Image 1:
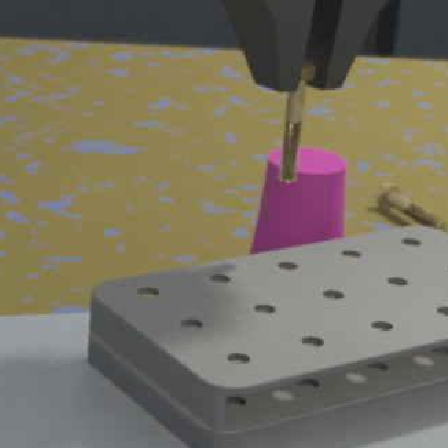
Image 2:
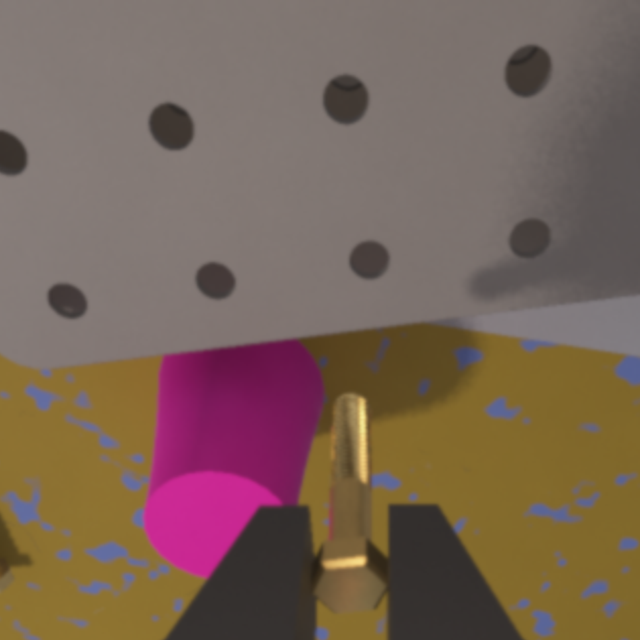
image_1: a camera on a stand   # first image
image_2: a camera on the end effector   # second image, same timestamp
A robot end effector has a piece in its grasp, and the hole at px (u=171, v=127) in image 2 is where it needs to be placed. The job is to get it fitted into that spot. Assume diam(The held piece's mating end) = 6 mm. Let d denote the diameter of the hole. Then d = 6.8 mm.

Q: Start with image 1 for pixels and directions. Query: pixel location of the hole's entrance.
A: [397, 281]
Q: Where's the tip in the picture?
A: [286, 179]
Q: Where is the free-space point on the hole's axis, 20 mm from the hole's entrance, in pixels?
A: [405, 224]
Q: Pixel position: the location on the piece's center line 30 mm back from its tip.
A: [296, 93]
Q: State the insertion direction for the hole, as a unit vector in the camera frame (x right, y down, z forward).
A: [-0.10, 0.93, 0.34]
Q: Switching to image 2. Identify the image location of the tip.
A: [351, 408]
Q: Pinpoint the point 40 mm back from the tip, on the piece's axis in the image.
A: [349, 586]
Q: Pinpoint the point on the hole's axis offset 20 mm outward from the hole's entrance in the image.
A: [149, 184]
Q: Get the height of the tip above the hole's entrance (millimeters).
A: 26 mm
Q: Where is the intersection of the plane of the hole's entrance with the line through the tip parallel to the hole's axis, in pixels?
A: [354, 320]
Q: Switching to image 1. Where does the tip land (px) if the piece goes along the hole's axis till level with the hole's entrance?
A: [279, 252]
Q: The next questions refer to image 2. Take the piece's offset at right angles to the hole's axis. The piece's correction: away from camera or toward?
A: Toward the camera.
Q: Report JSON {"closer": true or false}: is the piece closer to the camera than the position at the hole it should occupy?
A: {"closer": false}
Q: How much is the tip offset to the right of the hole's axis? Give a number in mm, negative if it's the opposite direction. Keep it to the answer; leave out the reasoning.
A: +34
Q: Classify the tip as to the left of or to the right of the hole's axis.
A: right
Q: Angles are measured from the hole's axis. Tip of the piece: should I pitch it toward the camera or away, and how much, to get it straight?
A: Toward, 2.5°
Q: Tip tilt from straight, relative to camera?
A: 2.5° away from the camera.
